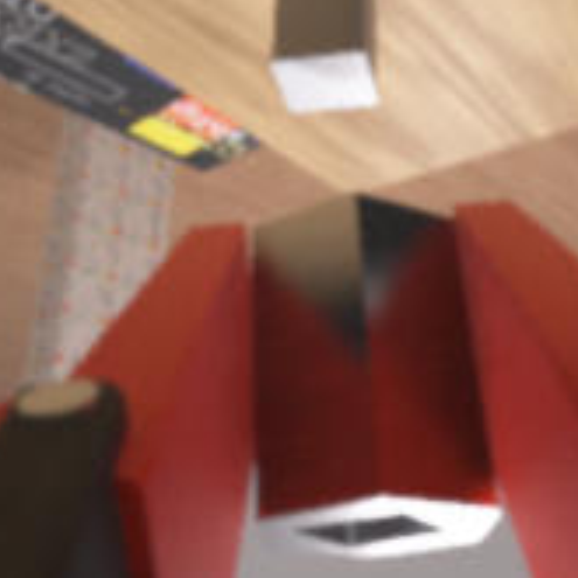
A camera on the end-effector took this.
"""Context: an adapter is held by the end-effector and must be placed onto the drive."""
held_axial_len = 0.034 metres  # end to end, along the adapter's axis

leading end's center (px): (351, 249)
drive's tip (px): (325, 83)
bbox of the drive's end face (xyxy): [269, 51, 377, 112]
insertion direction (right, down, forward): [0.03, -0.92, 0.40]
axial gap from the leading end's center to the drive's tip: 24.6 mm
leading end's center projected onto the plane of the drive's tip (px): (350, 84)

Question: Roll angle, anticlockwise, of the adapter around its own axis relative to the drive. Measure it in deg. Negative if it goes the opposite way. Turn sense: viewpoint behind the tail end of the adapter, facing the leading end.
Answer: +19

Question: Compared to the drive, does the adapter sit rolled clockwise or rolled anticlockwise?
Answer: anticlockwise

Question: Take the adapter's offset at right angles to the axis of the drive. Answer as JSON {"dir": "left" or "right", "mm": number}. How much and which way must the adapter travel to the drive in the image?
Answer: {"dir": "left", "mm": 3.4}

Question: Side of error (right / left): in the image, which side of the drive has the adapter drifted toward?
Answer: Right

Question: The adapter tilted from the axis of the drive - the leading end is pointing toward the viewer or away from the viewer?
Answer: away
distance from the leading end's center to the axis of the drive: 3.4 mm
